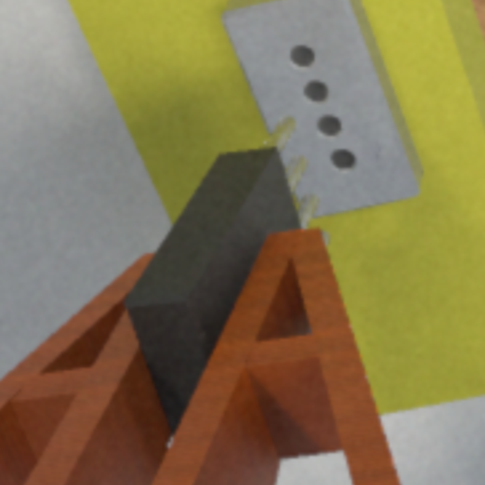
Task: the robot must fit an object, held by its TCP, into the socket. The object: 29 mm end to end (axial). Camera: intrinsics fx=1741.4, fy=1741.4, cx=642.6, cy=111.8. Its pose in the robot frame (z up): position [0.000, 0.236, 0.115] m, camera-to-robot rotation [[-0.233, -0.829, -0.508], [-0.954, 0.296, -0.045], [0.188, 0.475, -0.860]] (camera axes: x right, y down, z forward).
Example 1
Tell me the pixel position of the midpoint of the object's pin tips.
(305, 181)
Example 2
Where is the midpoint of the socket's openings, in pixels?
(322, 110)
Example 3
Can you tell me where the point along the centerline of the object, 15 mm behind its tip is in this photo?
(251, 282)
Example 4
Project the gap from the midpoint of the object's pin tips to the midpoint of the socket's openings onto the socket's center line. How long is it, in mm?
10.6 mm
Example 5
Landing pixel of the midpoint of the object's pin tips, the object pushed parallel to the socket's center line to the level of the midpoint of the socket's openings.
(325, 112)
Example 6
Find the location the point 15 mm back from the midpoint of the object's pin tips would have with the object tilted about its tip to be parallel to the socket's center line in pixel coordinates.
(272, 297)
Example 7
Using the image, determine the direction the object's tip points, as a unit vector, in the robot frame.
[-0.10, -0.26, -0.96]
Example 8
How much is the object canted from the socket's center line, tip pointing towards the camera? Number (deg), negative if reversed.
-3
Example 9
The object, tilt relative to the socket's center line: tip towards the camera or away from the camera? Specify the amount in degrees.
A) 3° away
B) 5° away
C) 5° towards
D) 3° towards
A
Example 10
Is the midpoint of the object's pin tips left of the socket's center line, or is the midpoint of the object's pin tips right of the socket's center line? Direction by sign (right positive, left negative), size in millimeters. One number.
0.3
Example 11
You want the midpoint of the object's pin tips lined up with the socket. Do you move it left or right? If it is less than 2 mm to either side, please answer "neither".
neither
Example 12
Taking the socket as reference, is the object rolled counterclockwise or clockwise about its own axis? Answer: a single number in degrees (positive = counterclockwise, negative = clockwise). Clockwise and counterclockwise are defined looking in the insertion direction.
-3
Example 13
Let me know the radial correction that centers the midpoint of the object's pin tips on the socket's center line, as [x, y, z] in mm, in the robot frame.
[0.3, 0.2, 0.0]
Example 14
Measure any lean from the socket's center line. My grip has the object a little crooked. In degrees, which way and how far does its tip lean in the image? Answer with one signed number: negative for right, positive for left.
-7°
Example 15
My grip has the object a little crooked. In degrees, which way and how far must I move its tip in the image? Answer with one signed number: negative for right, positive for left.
7°
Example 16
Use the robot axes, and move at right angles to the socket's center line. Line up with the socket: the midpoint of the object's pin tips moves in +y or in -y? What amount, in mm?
0.2 mm +y
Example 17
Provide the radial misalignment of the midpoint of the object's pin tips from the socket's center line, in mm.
0.3
